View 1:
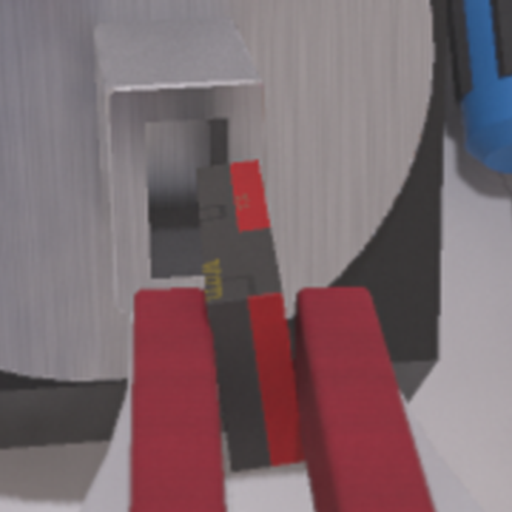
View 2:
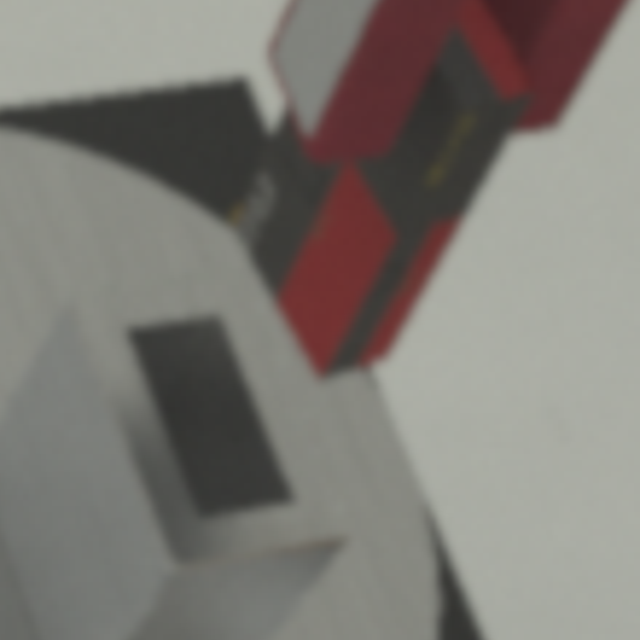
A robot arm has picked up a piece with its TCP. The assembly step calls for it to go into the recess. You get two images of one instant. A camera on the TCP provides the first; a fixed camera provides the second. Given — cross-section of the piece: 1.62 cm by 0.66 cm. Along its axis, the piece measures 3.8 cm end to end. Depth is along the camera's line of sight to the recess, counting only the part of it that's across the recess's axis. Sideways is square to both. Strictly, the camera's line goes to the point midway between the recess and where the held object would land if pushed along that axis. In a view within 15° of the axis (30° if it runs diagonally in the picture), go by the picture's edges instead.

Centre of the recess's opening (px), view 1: x=189, y=199
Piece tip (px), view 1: x=237, y=235
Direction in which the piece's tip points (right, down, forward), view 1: [-0.07, -0.33, 0.94]
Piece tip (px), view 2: x=307, y=292
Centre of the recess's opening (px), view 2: x=209, y=414
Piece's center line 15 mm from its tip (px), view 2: x=359, y=190
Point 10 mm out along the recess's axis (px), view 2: x=249, y=355
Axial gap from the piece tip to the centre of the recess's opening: 16.3 mm
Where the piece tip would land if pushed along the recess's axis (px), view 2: x=239, y=391
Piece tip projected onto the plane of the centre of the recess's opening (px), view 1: x=220, y=183
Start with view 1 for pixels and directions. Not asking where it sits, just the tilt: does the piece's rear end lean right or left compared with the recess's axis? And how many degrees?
Left, 4 deg
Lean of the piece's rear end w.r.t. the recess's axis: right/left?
Left
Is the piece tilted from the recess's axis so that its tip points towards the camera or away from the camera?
Away
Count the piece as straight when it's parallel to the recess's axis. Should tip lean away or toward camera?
toward
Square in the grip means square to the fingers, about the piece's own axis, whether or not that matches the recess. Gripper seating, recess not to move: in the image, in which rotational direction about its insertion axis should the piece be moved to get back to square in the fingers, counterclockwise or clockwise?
Clockwise
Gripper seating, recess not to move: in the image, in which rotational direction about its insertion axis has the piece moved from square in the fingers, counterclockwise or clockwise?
Counterclockwise
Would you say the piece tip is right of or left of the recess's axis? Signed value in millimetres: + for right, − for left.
3.9
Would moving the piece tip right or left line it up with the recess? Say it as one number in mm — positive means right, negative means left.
-3.9
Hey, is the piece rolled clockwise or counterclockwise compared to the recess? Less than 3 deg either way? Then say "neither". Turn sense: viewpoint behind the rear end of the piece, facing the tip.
Counterclockwise
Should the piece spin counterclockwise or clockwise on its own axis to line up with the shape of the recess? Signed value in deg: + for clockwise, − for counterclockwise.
6
